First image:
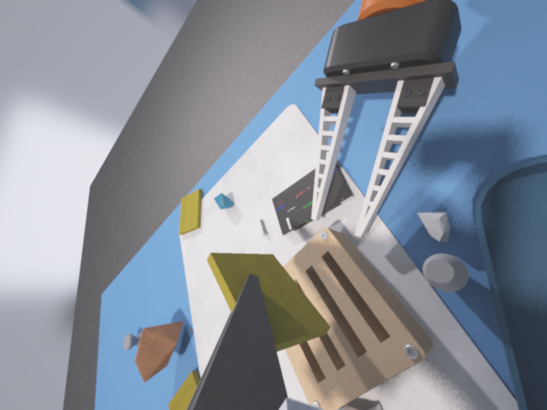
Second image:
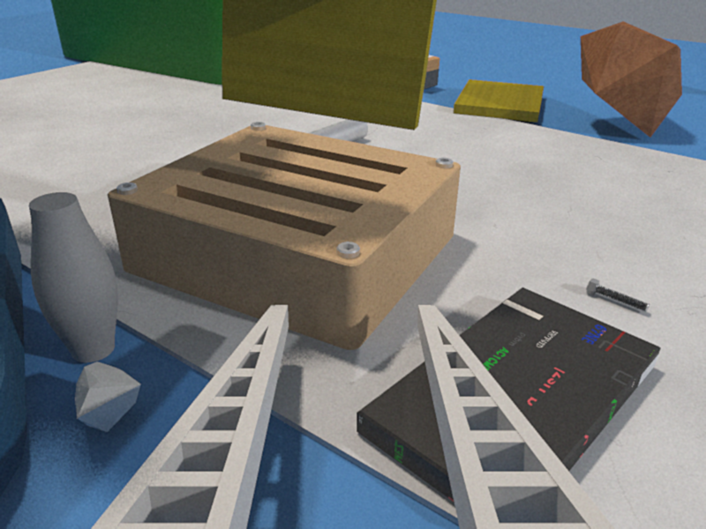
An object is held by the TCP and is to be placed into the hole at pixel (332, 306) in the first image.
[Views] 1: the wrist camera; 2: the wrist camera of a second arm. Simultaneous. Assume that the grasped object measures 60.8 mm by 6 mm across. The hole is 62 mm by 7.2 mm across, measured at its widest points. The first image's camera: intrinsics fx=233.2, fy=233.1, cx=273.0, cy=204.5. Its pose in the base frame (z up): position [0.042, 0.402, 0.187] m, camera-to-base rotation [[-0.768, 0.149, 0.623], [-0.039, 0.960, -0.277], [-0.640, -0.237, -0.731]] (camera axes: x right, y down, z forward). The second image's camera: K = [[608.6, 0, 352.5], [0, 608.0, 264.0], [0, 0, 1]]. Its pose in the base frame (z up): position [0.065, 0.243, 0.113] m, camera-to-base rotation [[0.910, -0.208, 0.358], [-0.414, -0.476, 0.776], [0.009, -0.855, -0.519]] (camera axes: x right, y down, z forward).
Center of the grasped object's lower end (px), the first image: (295, 288)
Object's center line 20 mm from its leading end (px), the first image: (272, 291)
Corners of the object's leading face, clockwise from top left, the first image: (273, 254), (331, 327), (325, 334), (269, 260)
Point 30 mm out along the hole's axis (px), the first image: (308, 310)
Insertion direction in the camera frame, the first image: [0.64, 0.24, 0.73]
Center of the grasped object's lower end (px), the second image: (318, 112)
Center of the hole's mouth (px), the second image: (276, 188)
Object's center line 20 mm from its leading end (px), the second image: (323, 43)
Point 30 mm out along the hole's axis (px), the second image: (270, 98)
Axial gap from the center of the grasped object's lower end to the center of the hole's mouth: 27 mm
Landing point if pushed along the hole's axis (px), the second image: (319, 195)
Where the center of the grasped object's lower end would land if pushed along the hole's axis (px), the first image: (317, 287)
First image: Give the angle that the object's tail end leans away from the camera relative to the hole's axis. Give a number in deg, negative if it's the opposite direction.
+7.9
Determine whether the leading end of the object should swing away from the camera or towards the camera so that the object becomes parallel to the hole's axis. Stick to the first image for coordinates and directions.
Away
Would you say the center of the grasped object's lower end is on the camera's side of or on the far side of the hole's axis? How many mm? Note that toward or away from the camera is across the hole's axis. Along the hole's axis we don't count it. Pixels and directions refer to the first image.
9 mm to the far side
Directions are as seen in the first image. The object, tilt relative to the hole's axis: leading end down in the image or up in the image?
Up
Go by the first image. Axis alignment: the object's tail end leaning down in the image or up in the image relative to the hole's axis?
Down
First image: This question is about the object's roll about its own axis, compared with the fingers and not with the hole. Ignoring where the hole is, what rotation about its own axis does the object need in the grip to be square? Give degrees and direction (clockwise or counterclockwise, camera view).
2.3° counterclockwise
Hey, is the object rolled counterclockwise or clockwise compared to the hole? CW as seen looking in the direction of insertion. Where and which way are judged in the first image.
Counterclockwise
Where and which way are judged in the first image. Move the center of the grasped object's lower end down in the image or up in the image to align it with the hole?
Down
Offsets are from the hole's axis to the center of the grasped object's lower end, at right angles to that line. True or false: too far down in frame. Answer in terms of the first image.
False
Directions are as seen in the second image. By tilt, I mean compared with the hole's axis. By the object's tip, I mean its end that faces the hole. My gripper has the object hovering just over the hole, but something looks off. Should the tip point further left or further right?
Further right.
